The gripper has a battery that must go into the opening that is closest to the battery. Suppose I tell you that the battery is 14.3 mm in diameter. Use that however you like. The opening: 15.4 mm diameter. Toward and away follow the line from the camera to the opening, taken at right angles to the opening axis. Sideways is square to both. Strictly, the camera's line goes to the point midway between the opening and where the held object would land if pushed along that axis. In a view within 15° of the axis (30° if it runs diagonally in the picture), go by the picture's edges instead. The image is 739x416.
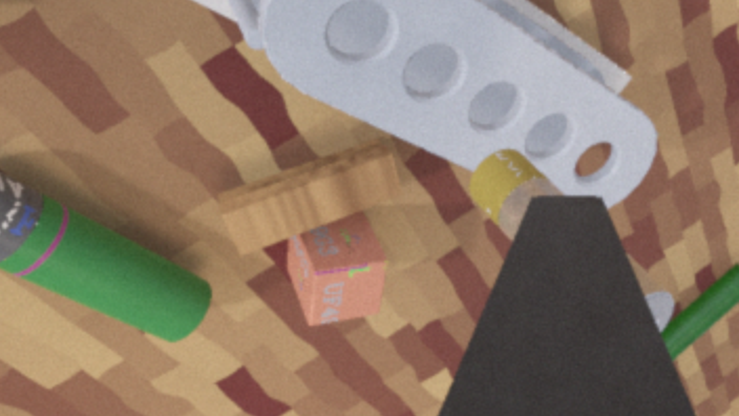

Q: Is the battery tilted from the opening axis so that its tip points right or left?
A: Left

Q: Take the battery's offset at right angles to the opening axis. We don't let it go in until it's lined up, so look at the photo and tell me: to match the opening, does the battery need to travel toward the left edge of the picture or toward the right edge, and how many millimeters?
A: Toward the right edge, 3 mm

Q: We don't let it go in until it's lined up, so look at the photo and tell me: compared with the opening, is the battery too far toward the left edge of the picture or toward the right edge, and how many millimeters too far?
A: Toward the left edge, 3 mm
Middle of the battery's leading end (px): (497, 176)
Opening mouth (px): (435, 73)
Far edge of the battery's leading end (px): (510, 193)
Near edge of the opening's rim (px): (420, 52)
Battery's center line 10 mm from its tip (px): (522, 201)
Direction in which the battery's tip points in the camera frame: [-0.57, -0.53, 0.63]
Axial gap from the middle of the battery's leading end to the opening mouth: 42 mm
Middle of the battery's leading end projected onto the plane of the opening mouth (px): (427, 80)
